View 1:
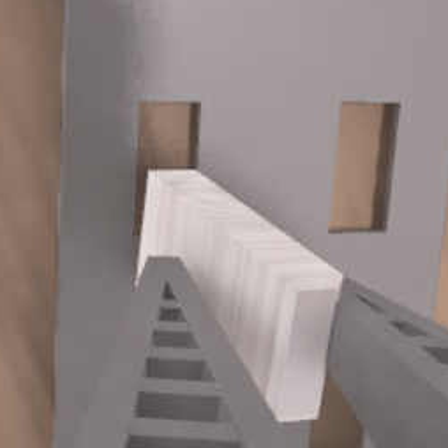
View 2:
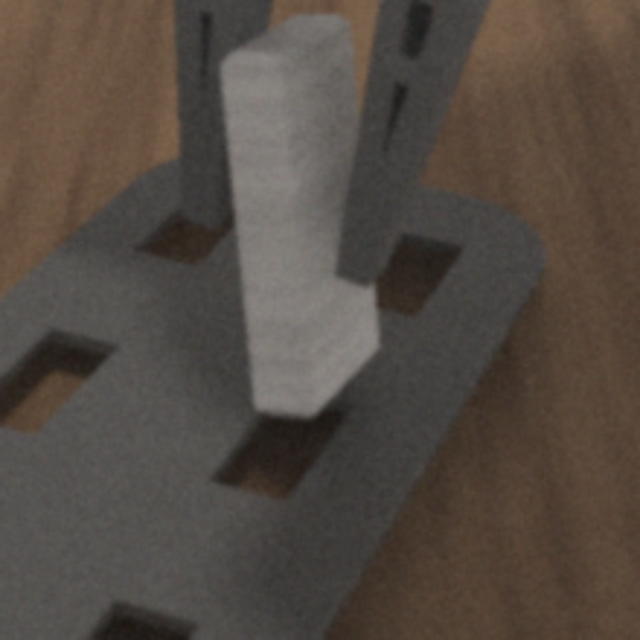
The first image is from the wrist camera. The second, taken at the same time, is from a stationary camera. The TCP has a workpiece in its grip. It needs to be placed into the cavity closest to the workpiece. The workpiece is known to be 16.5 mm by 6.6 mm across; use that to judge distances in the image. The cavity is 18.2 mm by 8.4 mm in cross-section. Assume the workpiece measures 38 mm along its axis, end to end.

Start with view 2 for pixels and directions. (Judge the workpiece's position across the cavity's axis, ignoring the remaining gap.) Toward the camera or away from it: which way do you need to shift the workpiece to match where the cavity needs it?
Toward

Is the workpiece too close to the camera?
No.

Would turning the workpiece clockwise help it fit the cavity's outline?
No.

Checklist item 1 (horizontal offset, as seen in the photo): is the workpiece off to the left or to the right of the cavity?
Right

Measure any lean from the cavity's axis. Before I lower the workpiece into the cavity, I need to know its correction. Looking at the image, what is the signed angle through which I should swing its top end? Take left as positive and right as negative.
-8.1°

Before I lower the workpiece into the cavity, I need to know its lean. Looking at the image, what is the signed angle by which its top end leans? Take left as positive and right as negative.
8.1°

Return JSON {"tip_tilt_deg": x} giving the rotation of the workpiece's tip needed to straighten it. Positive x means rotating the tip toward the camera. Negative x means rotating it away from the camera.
{"tip_tilt_deg": -8.6}

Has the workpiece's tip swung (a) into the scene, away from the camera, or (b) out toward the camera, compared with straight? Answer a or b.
b

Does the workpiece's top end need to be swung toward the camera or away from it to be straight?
The top end needs to be swung toward the camera.
